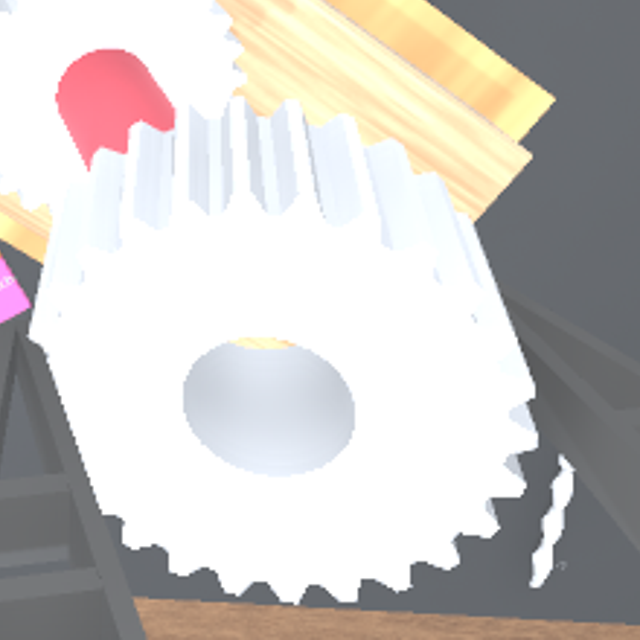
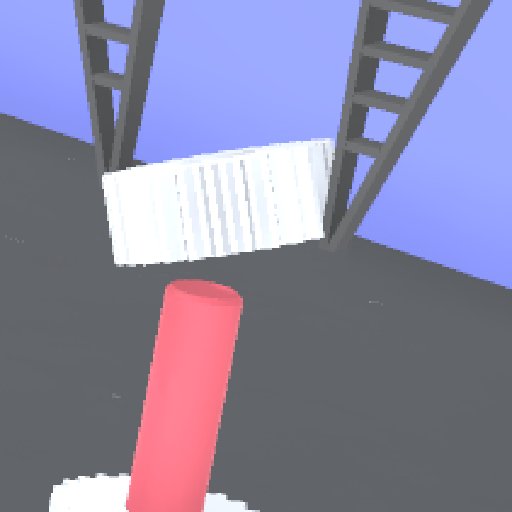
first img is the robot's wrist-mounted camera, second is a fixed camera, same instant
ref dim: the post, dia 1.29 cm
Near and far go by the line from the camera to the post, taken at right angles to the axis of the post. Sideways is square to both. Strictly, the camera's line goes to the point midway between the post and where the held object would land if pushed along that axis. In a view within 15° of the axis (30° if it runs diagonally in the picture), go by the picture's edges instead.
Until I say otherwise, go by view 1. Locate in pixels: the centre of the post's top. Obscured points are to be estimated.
(218, 283)
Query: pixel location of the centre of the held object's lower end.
(258, 287)
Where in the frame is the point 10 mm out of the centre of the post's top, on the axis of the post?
(260, 354)
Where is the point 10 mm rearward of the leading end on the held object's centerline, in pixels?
(264, 365)
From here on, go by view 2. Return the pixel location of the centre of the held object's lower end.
(229, 246)
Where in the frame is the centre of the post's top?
(205, 289)
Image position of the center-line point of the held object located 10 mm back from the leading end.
(221, 186)
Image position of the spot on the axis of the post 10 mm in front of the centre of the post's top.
(216, 231)
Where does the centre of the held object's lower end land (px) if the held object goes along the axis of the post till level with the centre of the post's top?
(222, 286)
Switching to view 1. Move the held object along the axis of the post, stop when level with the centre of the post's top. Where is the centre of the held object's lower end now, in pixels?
(228, 241)
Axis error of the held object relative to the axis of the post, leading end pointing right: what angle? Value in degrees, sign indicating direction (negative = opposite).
18.0
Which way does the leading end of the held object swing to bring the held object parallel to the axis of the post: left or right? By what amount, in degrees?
left, 18.0°
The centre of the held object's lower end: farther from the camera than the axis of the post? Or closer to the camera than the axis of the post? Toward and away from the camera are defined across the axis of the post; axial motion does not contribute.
closer
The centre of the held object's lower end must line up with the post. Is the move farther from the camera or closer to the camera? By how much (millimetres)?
farther, 4 mm
